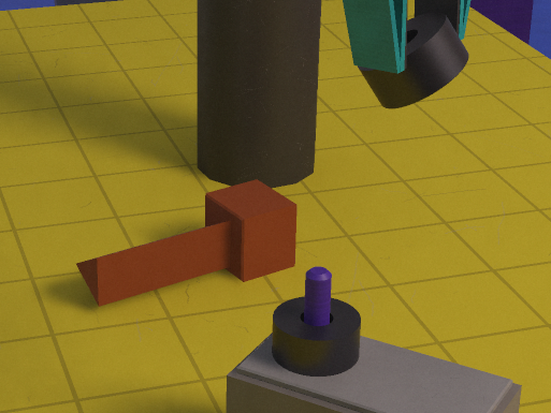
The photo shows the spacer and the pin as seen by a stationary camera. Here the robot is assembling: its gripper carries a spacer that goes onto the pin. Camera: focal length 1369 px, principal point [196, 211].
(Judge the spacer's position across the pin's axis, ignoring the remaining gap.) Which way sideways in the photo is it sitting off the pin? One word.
right

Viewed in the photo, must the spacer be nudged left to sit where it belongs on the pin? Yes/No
Yes

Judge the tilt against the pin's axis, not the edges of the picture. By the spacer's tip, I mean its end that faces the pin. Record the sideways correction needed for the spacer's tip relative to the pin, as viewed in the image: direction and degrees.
Left, 33°

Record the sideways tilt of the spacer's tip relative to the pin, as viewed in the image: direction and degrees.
Right, 33°

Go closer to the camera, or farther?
Farther.
